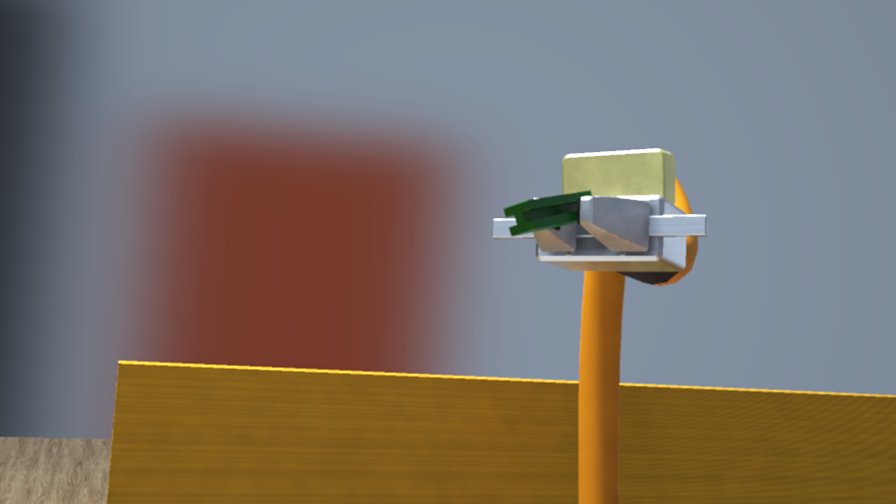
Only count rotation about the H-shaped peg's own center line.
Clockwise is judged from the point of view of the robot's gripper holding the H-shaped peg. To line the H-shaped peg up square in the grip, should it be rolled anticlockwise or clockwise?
anticlockwise
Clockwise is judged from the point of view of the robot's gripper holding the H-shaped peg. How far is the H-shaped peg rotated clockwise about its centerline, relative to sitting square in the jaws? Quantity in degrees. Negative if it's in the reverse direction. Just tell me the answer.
15
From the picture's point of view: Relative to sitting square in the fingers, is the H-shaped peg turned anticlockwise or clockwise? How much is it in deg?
15° anticlockwise
